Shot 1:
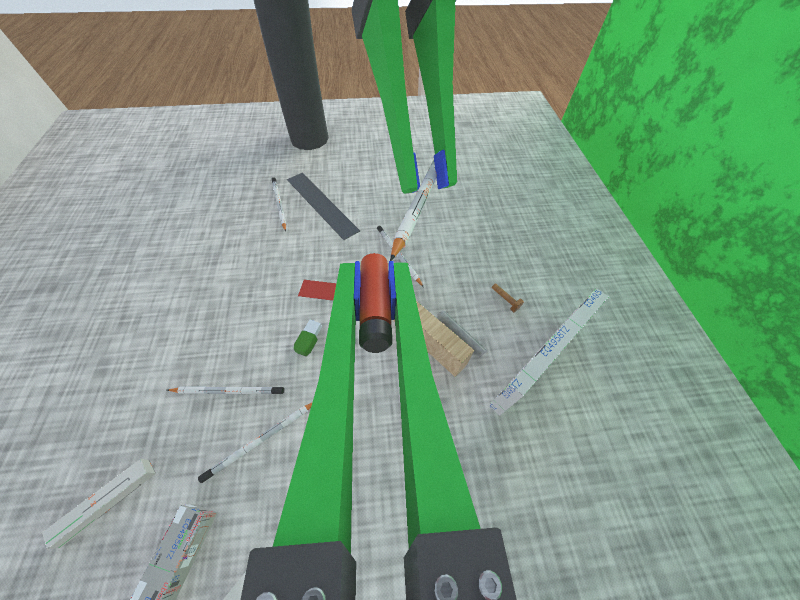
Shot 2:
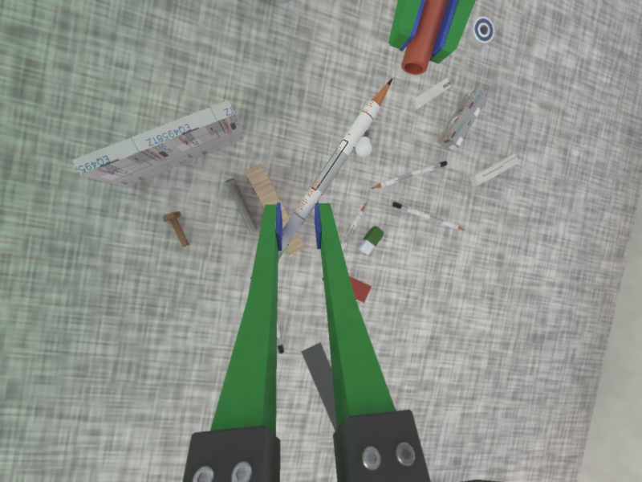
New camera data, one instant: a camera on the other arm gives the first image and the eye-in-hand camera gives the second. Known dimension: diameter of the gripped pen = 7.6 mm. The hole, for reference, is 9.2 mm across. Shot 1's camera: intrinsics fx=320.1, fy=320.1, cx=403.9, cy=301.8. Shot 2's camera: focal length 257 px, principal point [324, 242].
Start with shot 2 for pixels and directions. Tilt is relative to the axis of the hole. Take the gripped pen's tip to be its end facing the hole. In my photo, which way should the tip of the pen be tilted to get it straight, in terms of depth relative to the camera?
Toward the camera

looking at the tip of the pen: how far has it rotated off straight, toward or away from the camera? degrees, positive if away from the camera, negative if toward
+5.3°

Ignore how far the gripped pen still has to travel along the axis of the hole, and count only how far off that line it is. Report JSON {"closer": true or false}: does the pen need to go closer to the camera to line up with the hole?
{"closer": true}

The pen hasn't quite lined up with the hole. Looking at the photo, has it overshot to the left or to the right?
It has overshot to the left.

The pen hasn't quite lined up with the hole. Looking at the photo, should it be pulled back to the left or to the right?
It should be pulled back to the right.

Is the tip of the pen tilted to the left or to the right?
The tip is tilted to the right.

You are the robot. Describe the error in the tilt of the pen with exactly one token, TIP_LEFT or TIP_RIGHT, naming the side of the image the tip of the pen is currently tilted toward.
TIP_RIGHT

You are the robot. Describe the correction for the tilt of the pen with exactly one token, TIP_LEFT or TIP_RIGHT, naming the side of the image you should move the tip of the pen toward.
TIP_LEFT
